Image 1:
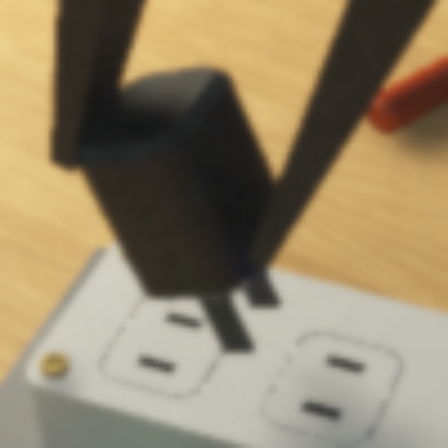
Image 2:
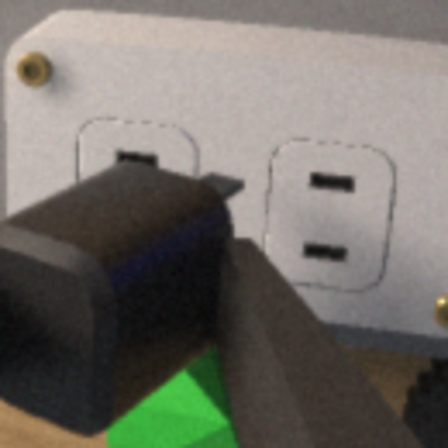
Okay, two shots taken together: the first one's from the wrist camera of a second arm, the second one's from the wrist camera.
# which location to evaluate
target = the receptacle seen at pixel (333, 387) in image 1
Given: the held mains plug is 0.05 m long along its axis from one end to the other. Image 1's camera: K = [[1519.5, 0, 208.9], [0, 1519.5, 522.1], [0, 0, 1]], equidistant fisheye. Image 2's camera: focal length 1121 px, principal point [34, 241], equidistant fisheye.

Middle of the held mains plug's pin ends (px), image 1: [254, 329]
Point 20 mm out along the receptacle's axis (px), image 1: [334, 308]
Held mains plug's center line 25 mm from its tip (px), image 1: [203, 222]
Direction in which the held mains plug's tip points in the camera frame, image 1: [0.37, 0.68, 0.63]
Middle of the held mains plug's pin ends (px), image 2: [226, 216]
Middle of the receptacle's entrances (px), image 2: [328, 218]
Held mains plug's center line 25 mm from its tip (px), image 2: [140, 270]
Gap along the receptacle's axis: 7.8 mm
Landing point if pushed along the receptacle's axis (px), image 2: [233, 198]
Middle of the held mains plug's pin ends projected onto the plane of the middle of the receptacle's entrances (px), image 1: [255, 359]

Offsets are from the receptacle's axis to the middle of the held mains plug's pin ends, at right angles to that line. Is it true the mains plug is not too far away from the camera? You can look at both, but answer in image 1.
No

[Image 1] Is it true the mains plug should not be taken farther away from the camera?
Yes

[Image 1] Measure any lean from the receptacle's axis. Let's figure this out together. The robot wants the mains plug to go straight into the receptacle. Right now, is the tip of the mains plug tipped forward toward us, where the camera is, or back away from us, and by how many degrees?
Forward toward us, 8 degrees.

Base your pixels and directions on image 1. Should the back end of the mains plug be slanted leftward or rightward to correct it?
It should be slanted rightward.

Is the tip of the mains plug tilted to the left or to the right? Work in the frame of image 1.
The tip is tilted to the right.
